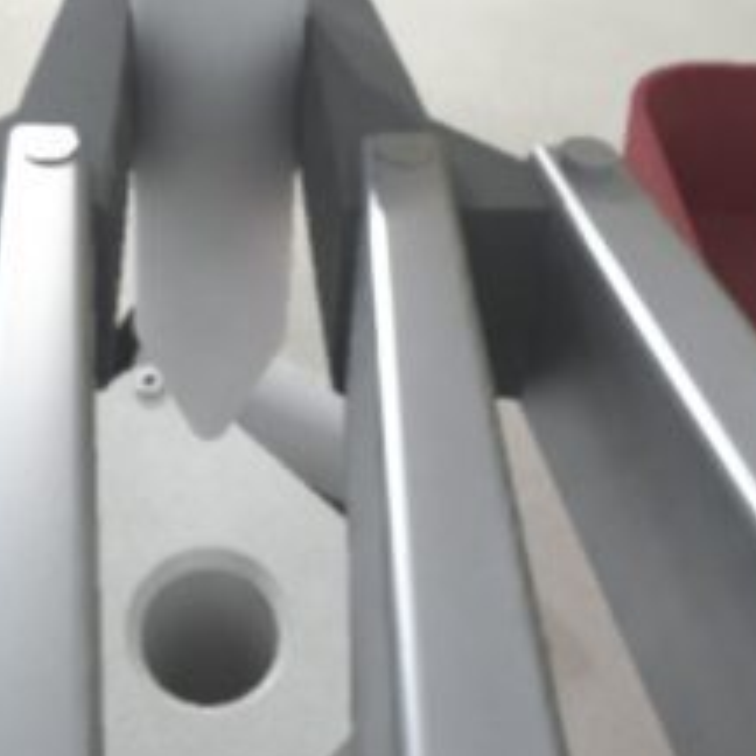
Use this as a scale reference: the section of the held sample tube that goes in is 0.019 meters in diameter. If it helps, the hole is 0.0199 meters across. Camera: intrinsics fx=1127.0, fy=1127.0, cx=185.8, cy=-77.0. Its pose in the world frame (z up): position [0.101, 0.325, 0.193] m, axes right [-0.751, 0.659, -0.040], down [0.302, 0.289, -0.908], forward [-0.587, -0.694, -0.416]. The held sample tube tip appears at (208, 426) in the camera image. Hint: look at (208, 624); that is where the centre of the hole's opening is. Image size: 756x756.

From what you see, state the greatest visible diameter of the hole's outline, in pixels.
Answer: 141 px
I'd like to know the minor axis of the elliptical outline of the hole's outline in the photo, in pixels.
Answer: 137 px
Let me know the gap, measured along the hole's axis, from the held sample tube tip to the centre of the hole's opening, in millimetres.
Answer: 37 mm
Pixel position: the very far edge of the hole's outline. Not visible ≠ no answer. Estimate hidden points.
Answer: (206, 559)
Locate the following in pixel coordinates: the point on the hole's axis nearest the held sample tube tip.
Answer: (199, 437)
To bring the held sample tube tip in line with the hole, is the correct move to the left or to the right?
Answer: Left
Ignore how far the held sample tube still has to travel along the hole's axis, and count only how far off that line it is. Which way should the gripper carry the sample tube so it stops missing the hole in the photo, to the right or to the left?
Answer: It should carry it to the left.
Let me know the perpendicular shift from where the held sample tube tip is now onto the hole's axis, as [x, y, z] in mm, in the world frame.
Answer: [2.1, 0.6, 0.0]
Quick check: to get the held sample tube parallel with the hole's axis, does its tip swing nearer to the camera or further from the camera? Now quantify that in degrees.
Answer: Further, 3°
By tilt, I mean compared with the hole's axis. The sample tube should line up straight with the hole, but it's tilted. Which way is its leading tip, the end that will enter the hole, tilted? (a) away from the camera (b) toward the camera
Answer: b
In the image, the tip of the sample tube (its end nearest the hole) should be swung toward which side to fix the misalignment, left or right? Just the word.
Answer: right
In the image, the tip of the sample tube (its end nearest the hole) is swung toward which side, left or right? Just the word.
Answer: left
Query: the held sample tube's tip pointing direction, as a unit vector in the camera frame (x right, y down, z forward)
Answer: [-0.01, 0.93, 0.37]
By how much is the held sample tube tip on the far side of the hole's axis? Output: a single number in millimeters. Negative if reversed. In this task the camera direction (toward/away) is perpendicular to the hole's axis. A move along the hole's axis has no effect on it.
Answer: 2
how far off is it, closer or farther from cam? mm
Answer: farther, 2 mm
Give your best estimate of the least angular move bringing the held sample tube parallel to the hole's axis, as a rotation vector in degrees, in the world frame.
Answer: [0, 4, 0]
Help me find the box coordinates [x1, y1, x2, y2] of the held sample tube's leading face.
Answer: [190, 412, 226, 440]
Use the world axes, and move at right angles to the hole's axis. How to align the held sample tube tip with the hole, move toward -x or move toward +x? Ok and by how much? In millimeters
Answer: +x, 2 mm
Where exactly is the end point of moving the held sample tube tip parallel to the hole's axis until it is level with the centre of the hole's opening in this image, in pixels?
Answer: (216, 612)
